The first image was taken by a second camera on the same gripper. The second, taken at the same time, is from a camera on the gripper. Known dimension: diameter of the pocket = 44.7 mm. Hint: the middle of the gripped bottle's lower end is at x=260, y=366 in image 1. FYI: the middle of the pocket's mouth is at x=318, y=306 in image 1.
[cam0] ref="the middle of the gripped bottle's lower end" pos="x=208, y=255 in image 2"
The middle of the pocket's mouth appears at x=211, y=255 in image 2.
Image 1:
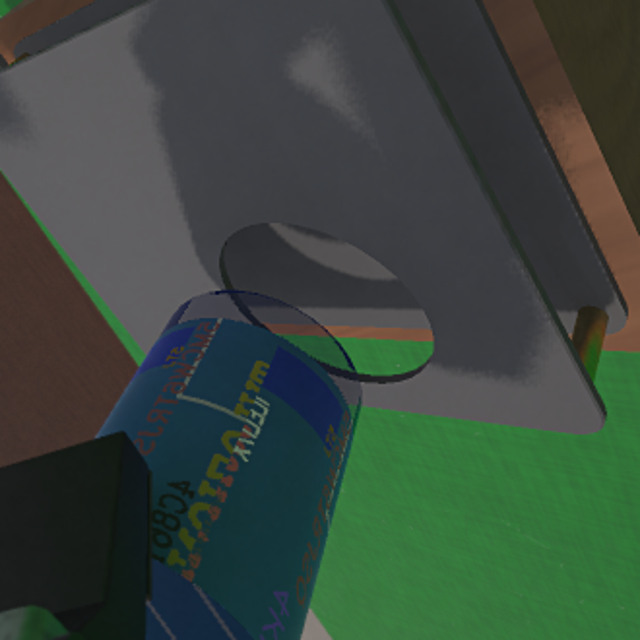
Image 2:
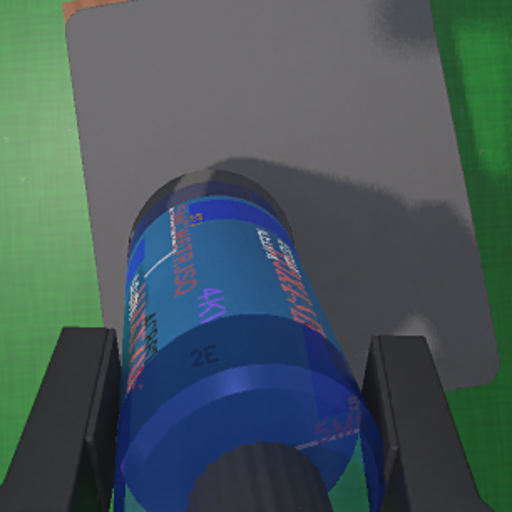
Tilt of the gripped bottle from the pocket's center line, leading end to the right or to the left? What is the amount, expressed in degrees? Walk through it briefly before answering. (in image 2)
Leading end at x=208, y=255
50 mm back along its center line: x=239, y=413
If it were straight, that would be at x=189, y=344
The difference has a component of 49.2 px to the right
At about 6.23 px/mm, that's 49.2 / 6.23 = 7.9 mm
Its tail end leans asin(7.9 / 50) = 9° that way, so its leading end points to the left
Answer: 9° left

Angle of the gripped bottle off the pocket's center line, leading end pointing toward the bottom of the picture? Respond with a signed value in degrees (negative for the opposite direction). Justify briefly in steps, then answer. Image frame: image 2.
Leading end at x=208, y=255
50 mm back along its center line: x=239, y=413
If it were straight, that would be at x=189, y=344
The difference has a component of 75.1 px toward the bottom of the picture
At about 6.62 px/mm, that's 75.1 / 6.62 = 11.3 mm
Its tail end leans asin(11.3 / 50) = 13° that way, so its leading end points toward the top of the picture
Answer: -13

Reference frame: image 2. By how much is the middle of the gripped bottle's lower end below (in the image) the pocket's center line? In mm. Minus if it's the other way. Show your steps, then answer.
Leading end at x=208, y=255, pocket at x=211, y=255
Gap along the axis ≈ 16.7 mm
Pushed straight in, it lands at x=212, y=237
Its miss has a component of 18.1 px toward the top of the picture
Scale that way ≈ 3.91 px/mm
Offset = 18.1 / 3.91 = 4.6 mm
Answer: -4.6

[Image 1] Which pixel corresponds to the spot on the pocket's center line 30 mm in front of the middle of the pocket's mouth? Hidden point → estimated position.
x=249, y=431

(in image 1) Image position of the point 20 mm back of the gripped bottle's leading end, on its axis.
x=225, y=447

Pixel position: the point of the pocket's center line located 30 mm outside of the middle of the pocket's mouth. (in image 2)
x=203, y=294

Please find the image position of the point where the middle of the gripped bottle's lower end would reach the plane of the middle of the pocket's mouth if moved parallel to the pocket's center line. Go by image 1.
x=297, y=302
